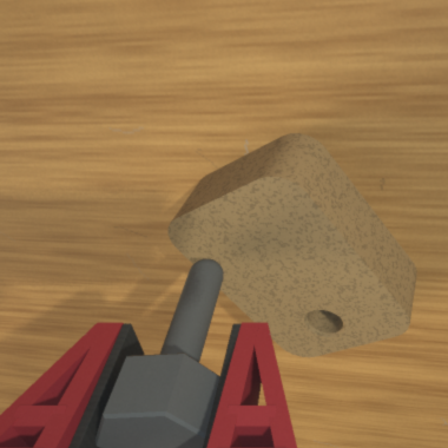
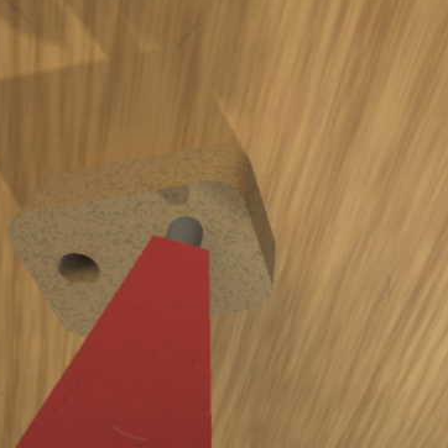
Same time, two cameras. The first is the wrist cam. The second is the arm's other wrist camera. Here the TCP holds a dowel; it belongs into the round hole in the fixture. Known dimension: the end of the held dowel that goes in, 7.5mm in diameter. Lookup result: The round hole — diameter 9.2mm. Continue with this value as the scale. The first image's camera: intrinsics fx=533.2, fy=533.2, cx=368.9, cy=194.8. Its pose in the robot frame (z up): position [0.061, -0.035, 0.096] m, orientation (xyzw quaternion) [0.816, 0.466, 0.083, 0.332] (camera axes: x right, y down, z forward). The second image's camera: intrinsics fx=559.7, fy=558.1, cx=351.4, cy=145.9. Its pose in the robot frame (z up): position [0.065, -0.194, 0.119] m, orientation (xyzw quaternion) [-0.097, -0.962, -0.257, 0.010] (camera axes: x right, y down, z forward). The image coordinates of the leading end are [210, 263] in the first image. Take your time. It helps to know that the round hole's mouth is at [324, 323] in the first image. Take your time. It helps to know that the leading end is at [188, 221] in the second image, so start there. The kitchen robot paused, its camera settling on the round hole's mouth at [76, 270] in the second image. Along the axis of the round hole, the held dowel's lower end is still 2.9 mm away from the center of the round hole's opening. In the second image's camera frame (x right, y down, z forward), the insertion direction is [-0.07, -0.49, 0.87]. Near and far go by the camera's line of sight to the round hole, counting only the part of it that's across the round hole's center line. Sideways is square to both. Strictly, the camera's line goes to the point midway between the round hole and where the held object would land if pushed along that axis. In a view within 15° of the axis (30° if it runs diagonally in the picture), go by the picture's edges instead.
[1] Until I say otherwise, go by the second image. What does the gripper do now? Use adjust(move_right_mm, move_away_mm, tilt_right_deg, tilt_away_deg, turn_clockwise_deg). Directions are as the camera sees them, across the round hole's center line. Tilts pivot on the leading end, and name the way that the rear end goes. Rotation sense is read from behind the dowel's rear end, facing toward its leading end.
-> adjust(-18.1, 26.2, -1, -10, 0)
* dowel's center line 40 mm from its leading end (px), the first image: [154, 435]
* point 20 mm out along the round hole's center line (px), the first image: [302, 397]
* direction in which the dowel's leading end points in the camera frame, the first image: [0.00, -0.63, 0.78]
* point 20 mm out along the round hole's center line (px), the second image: [41, 338]
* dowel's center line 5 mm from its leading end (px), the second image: [183, 238]
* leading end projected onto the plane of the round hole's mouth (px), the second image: [191, 213]
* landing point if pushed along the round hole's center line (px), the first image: [215, 254]
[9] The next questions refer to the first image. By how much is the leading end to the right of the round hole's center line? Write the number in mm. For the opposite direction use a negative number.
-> -30
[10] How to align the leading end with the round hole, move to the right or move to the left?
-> right
